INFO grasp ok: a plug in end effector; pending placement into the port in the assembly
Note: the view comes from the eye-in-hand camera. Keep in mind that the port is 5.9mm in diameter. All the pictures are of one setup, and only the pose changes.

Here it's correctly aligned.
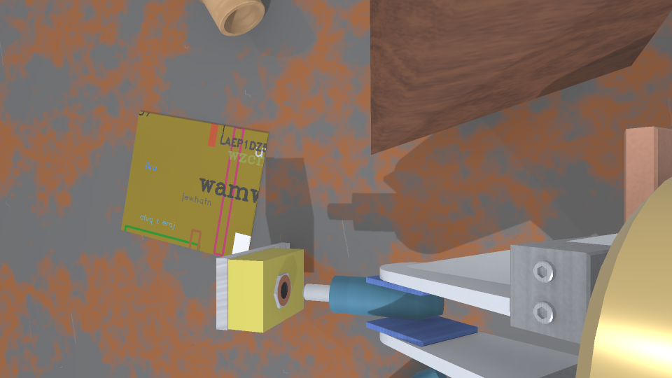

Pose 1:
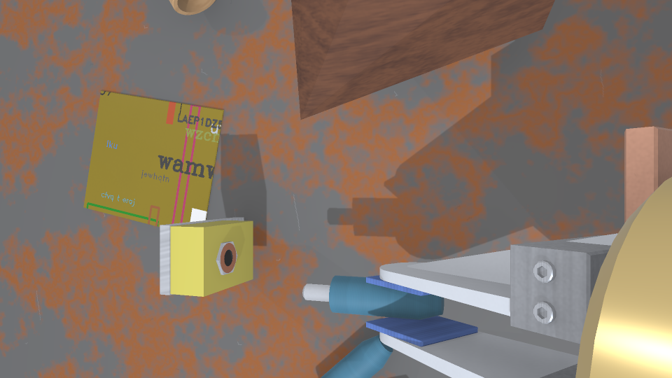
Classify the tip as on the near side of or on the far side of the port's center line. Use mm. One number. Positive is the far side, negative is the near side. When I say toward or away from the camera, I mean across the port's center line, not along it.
4.2
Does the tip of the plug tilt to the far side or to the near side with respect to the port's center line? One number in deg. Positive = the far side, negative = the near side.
0
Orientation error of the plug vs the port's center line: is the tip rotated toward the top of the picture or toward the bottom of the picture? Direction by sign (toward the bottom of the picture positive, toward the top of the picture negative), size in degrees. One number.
0
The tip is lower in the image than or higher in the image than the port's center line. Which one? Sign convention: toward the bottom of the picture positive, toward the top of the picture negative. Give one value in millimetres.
10.0
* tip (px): [304, 291]
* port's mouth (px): [228, 257]

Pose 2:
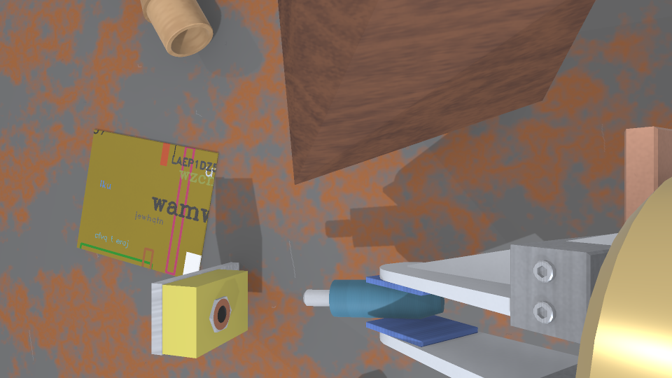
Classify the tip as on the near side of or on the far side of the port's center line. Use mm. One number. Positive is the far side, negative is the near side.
4.9
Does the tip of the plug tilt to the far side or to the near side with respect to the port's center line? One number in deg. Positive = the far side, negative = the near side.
2
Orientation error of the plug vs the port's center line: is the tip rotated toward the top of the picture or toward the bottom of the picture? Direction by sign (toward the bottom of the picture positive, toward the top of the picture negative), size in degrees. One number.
3
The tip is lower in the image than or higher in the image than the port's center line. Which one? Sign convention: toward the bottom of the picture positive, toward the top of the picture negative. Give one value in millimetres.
-7.9
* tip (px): [305, 297]
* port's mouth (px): [222, 314]

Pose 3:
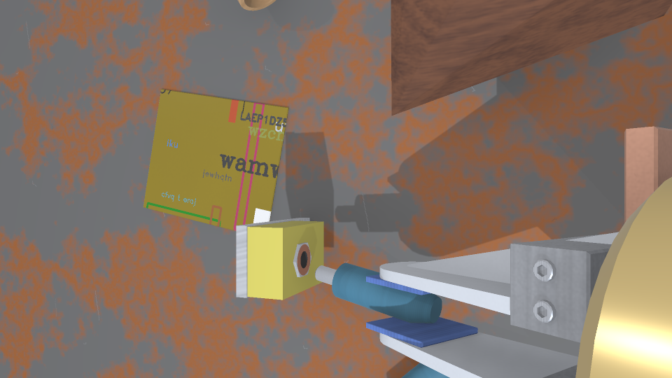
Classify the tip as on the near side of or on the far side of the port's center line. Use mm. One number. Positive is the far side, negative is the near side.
9.3
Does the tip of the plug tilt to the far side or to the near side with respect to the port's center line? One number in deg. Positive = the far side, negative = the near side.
14
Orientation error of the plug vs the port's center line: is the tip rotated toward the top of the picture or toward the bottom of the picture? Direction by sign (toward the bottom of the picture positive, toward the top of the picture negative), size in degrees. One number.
-11
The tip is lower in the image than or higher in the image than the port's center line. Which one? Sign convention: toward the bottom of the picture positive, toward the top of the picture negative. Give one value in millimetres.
4.1
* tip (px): [318, 272]
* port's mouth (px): [304, 259]

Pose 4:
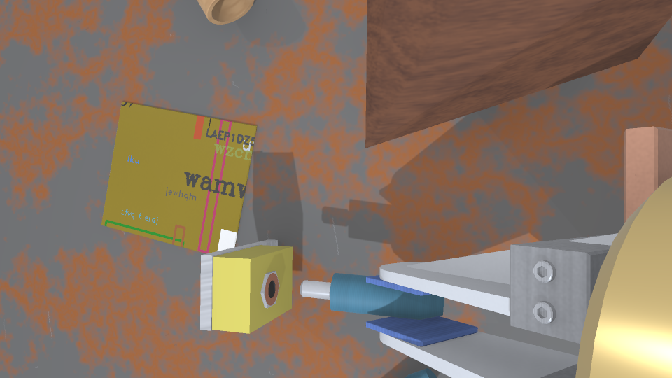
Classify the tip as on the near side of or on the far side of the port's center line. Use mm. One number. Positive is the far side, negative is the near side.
3.7
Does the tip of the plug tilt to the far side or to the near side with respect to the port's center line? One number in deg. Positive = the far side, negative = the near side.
-6
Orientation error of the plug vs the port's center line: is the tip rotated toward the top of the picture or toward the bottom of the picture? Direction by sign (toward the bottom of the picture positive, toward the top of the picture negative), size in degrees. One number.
-1
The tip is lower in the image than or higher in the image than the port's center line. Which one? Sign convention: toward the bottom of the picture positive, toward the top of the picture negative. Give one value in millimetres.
-1.1
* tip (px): [301, 288]
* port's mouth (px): [271, 289]

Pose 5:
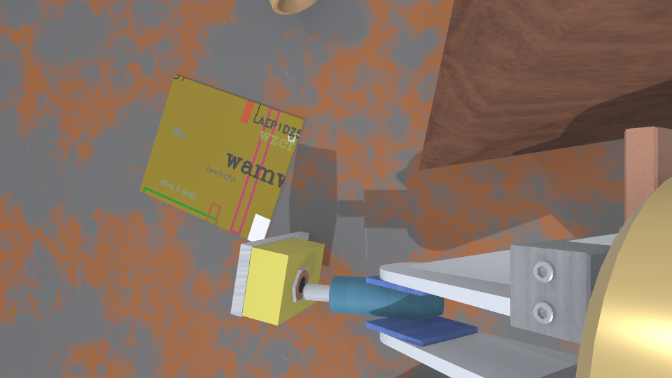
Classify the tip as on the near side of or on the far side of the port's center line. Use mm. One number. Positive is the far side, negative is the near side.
-0.6
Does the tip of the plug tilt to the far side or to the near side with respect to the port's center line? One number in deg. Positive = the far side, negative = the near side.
3
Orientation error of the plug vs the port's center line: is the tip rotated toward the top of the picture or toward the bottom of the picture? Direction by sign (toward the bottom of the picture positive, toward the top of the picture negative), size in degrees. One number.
9
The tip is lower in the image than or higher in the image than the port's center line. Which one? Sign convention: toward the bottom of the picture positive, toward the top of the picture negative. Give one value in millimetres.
2.1
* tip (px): [304, 291]
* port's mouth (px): [302, 284]

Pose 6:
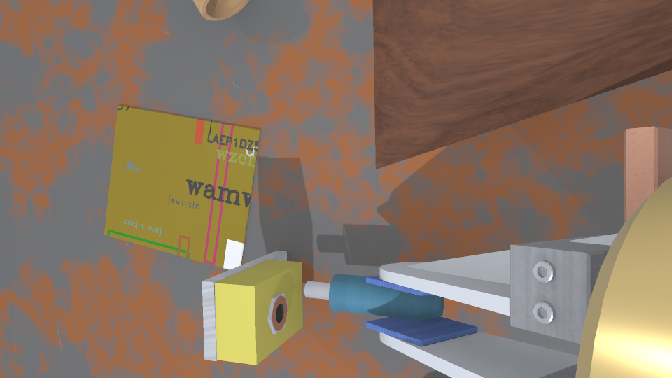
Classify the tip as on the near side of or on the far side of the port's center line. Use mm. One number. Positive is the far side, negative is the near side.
16.5
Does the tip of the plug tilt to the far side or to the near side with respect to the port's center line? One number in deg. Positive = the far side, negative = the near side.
1
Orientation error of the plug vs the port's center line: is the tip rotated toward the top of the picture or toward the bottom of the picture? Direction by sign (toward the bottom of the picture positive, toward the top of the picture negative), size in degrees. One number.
-1
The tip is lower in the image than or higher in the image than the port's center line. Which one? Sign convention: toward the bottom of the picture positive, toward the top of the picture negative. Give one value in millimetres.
-8.4
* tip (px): [305, 289]
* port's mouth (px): [279, 313]
